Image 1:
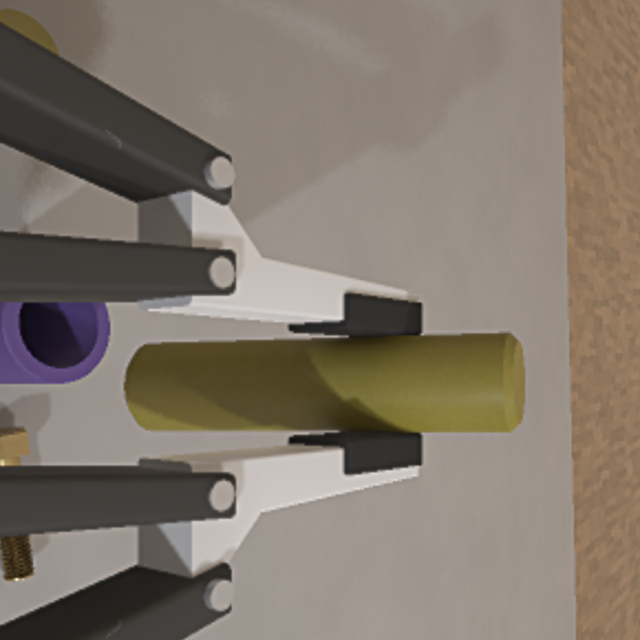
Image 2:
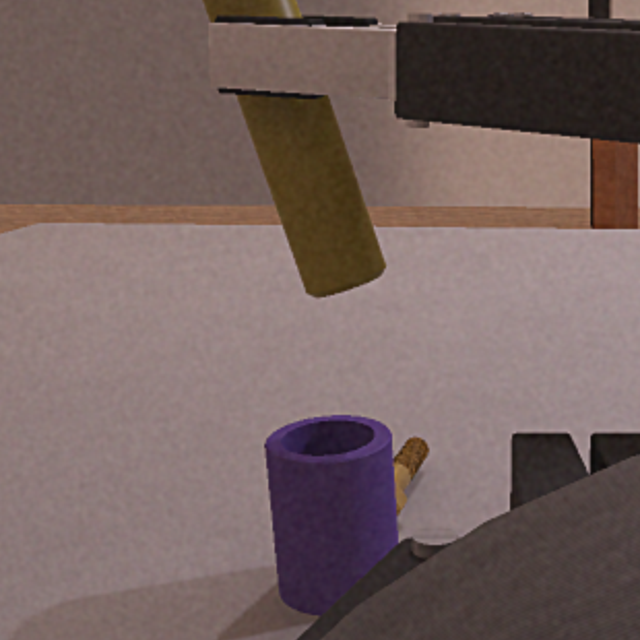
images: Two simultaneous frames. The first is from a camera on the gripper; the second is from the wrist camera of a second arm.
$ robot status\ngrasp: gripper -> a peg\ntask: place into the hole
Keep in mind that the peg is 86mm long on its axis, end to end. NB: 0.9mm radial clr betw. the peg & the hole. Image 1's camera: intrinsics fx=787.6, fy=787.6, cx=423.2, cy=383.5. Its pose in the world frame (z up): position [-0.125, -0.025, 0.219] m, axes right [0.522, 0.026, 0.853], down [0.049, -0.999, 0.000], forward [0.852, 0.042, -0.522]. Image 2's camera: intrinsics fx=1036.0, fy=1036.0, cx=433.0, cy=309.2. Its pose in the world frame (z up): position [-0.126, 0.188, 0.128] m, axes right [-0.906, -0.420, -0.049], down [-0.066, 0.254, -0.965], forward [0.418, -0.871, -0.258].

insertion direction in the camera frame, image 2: [0.05, 0.96, 0.26]
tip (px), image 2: (348, 286)
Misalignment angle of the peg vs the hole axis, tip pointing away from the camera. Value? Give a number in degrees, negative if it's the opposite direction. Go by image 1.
-16
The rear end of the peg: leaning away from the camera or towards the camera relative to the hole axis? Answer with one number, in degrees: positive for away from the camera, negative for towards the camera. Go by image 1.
16
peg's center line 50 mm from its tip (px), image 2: (277, 82)
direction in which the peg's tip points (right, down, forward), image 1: [-0.97, 0.01, 0.26]
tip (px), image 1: (146, 387)
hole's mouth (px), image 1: (60, 324)
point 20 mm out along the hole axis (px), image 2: (321, 355)
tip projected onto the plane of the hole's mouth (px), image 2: (358, 414)
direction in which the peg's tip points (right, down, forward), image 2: [0.31, 0.94, 0.15]
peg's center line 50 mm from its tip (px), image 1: (352, 384)
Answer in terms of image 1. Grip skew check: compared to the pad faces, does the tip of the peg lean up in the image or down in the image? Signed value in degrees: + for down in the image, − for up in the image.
1
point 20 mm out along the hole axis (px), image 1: (112, 321)
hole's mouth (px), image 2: (328, 437)
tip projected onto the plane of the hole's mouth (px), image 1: (60, 386)
